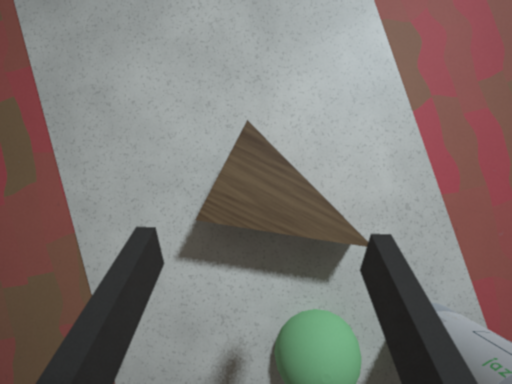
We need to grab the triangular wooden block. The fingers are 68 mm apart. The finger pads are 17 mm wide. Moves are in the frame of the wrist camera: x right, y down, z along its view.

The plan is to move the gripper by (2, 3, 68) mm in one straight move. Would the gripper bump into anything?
Yes.
